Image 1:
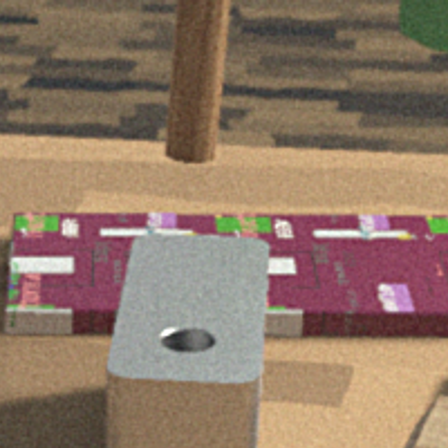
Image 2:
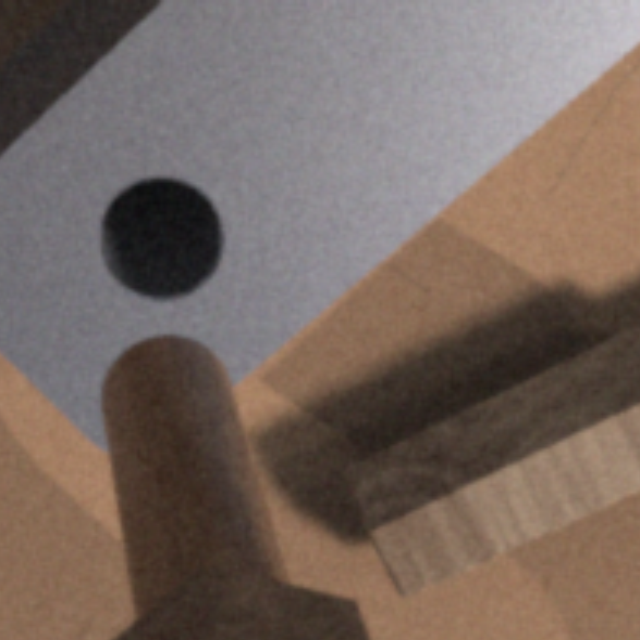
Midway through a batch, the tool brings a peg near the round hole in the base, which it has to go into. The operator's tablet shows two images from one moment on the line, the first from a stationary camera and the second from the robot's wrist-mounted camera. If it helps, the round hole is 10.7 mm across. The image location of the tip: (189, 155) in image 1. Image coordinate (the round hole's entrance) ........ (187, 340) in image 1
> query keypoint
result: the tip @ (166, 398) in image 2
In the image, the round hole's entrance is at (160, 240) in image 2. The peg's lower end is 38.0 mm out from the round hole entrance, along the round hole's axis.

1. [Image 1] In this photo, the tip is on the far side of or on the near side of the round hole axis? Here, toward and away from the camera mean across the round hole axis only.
Far side
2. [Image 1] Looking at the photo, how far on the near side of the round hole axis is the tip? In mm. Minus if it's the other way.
-1
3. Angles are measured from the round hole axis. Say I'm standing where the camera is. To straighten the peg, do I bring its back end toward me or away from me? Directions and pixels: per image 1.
Toward
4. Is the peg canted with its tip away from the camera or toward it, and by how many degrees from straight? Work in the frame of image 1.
Tip toward the camera, 3°
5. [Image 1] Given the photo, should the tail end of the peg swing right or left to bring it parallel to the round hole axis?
Left
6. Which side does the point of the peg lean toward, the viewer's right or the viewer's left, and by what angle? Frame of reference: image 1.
The viewer's left, 3°
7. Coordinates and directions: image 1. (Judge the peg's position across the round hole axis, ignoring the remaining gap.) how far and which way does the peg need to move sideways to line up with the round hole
1 mm right
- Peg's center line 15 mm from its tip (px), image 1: (196, 77)
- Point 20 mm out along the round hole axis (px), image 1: (190, 246)
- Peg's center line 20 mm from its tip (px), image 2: (194, 518)
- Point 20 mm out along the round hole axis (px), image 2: (163, 322)
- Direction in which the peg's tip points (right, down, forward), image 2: [-0.07, -0.54, 0.84]
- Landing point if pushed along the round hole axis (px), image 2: (160, 227)
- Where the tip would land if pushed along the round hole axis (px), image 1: (183, 338)
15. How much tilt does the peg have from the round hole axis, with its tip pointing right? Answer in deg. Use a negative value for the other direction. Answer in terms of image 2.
-4
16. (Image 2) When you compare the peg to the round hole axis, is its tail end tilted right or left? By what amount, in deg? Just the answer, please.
4° right
